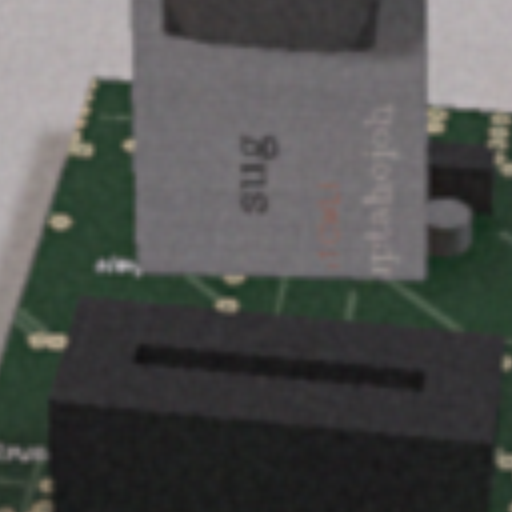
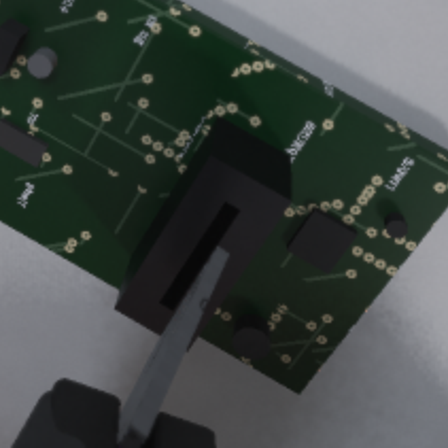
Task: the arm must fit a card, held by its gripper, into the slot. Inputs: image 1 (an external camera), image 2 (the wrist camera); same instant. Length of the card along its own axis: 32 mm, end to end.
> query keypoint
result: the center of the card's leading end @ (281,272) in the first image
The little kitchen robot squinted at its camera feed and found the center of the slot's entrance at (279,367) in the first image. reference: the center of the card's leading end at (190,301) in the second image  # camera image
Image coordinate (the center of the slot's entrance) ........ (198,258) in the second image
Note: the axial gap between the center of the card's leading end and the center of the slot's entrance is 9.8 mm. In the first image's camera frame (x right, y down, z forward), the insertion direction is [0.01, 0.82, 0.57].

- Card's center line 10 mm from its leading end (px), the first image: (280,160)
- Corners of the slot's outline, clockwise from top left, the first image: (138,343), (427,370), (423,391), (132,364)
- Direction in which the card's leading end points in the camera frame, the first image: [0.03, 0.92, 0.39]
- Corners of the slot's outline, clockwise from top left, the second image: (225,201), (241,210), (173,311), (158,302)
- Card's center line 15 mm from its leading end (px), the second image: (154,376)
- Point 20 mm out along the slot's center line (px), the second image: (181,355)
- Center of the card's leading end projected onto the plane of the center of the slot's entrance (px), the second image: (198,258)
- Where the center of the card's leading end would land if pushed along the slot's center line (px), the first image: (278,367)
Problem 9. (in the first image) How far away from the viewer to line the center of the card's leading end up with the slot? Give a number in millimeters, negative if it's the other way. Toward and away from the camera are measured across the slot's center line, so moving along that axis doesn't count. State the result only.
0
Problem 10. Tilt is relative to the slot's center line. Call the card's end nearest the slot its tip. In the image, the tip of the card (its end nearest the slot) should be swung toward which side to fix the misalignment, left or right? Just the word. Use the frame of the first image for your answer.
left
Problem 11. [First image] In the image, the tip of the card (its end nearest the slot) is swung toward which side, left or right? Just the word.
right
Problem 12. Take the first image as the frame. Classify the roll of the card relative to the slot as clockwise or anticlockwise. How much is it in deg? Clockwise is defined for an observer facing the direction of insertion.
2° anticlockwise
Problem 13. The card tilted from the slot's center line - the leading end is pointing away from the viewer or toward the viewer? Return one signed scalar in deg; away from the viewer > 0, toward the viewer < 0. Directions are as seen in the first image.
-12
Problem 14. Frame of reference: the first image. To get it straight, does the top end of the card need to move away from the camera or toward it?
Toward
